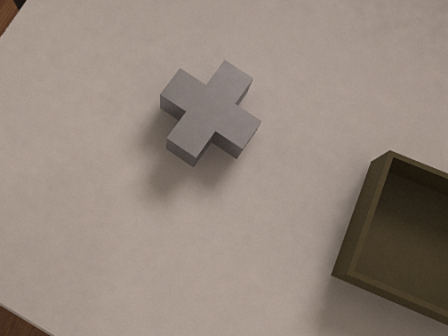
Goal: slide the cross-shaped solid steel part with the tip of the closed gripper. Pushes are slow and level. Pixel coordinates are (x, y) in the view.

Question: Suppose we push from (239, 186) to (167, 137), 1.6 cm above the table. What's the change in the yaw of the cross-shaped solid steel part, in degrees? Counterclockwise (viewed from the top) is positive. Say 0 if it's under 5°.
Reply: -39
